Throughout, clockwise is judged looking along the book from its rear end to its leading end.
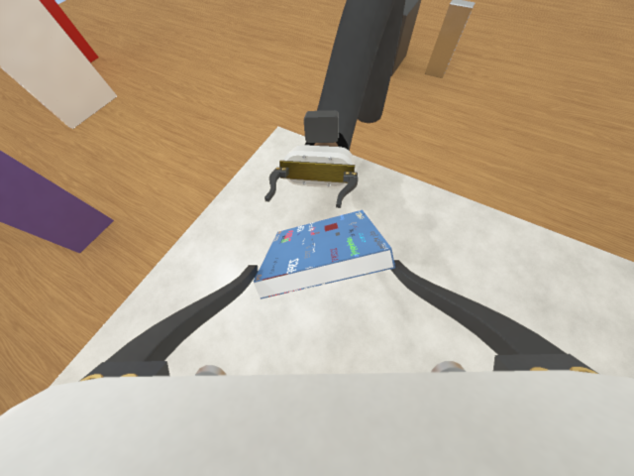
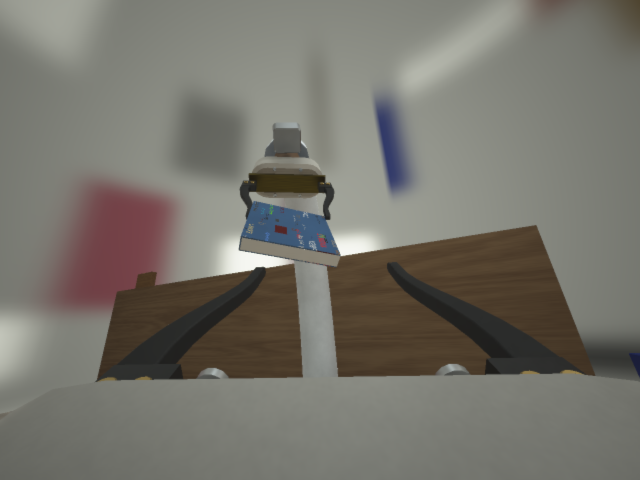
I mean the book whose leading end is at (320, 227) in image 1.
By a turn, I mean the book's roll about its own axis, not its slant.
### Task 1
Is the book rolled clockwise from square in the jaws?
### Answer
no
